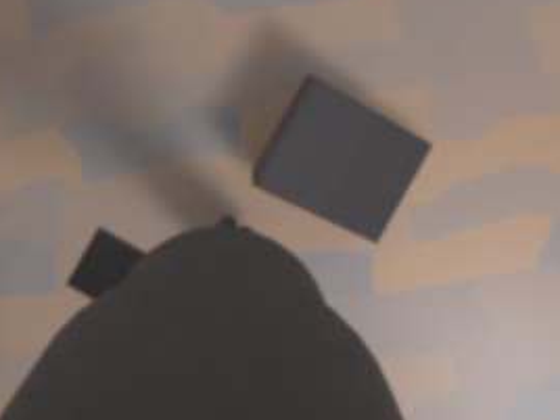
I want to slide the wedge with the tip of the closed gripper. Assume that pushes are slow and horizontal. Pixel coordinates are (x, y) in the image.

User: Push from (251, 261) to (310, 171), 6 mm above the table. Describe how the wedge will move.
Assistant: It slides along with almost no turn.
